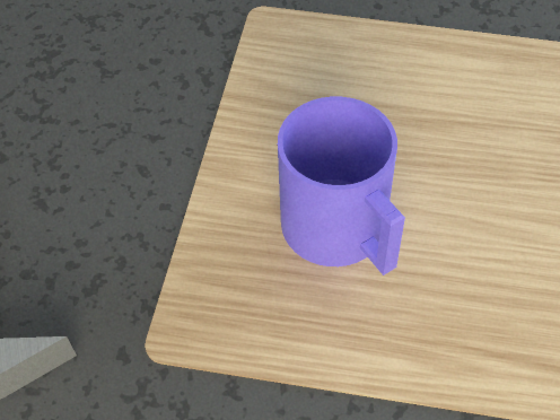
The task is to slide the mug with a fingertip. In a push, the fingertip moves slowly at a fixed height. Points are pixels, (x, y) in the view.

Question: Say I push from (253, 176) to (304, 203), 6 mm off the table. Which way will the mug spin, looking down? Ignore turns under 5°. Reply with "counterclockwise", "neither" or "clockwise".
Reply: neither
